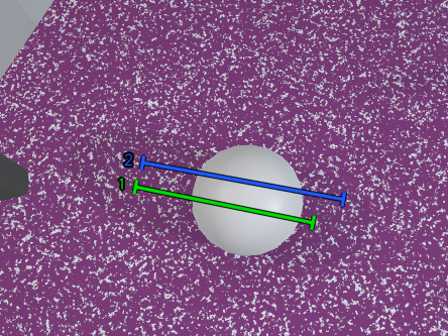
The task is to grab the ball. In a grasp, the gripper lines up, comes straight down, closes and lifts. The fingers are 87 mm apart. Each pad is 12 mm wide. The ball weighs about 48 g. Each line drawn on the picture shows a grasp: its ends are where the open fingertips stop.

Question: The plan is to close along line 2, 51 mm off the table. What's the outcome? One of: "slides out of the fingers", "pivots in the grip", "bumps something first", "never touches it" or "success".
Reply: slides out of the fingers
